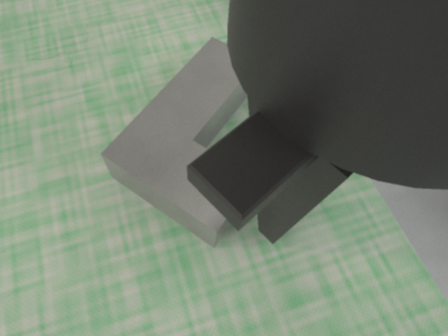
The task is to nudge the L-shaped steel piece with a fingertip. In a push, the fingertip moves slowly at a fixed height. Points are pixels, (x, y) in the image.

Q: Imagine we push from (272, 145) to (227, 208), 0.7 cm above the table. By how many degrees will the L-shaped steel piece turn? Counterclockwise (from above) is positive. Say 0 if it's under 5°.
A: -24
